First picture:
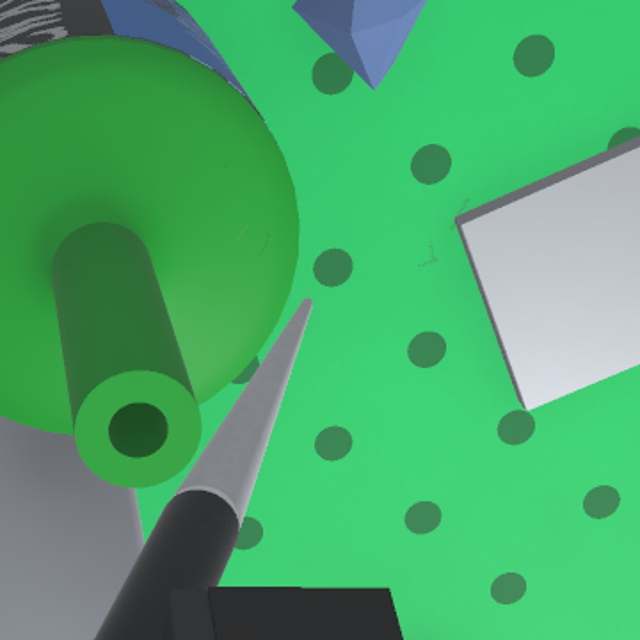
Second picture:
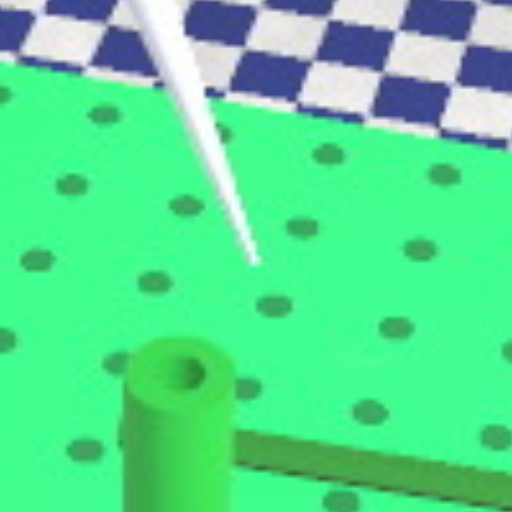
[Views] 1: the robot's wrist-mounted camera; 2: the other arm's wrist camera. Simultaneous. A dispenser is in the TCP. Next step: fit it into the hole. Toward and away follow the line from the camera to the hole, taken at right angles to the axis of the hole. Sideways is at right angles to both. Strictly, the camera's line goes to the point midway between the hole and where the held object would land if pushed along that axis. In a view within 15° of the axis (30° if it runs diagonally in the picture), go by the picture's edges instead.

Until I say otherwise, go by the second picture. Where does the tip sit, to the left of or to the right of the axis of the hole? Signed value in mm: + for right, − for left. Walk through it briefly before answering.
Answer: Tip at x=254, y=262, hole at x=179, y=373
Gap along the axis ≈ 0.3 mm
Pushed straight in, it lands at x=254, y=264
Its miss has a component of 70.1 px right
Scale that way ≈ 8.49 px/mm
Offset = 70.1 / 8.49 = 8.3 mm
So: 8.3
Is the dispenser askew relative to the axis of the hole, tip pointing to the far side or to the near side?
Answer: far side
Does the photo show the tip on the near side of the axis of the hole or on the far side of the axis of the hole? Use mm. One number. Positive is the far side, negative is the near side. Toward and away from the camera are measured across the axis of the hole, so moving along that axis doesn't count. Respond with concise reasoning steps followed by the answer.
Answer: The second picture: tip at x=254, y=262, hole at x=179, y=373
The first picture: tip at x=307, y=303, hole at x=138, y=430
Let g be the gap along the axis, d the offset away from the second picture's camera, and s the offset to the right in the second picture
s ≈ 8.3 mm
In the second picture it looks 13.4 mm out along the axis: 0.73 g + 0.69 d - 0.01 s = 13.4
In the first picture it looks -8.3 mm out along the axis: 0.4 g - 0.69 d + 0.6 s = -8.3
Solving: g = 0.2 mm, d = 19.4 mm
So: 19.4
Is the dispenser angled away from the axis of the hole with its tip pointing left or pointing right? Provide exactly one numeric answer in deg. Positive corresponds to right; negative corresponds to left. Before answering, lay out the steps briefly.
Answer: Tip at x=254, y=262
30 mm back along its center line: x=186, y=91
If it were straight, that would be at x=264, y=58
The difference has a component of 76.7 px left
At about 8.98 px/mm, that's 76.7 / 8.98 = 8.5 mm
Its tail end leans asin(8.5 / 30) = 16° that way, so its tip points right
So: 16
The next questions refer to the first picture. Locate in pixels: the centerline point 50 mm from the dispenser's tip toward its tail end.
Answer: x=205, y=513
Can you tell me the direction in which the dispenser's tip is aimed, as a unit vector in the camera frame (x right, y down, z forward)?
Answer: [0.28, -0.42, 0.86]
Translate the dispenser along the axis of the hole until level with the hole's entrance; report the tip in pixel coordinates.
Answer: x=306, y=302
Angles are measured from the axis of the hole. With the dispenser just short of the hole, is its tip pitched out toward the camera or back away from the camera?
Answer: Back away from the camera
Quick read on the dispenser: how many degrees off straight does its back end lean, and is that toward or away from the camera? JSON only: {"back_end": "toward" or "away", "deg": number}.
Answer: {"back_end": "toward", "deg": 7}
